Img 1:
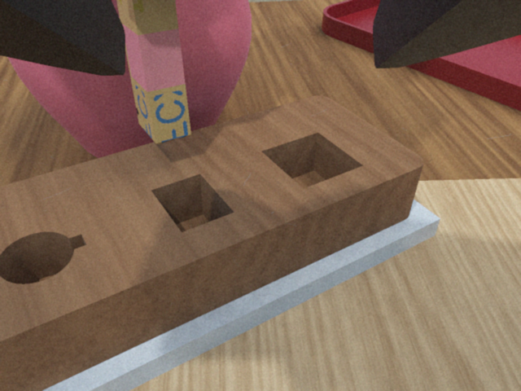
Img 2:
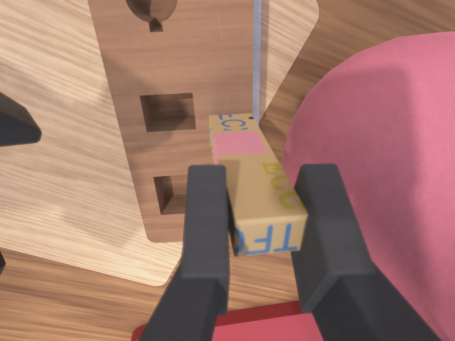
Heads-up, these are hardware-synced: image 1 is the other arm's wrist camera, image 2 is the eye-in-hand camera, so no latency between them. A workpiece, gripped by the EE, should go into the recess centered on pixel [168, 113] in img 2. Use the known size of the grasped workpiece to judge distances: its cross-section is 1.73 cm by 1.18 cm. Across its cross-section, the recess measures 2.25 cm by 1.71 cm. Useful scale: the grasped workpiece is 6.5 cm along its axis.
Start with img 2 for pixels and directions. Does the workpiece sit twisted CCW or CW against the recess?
It sits twisted 3° CW.
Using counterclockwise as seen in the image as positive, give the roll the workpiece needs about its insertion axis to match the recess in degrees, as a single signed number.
3
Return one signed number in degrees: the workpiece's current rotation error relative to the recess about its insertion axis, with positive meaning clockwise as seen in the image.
3
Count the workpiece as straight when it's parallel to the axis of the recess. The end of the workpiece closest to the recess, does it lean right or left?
It leans left.
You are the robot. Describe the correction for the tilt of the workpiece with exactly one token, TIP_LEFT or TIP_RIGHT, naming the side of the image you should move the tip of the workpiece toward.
TIP_RIGHT
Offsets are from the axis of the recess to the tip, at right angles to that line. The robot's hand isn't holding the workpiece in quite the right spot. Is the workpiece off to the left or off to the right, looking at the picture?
It's off to the right.
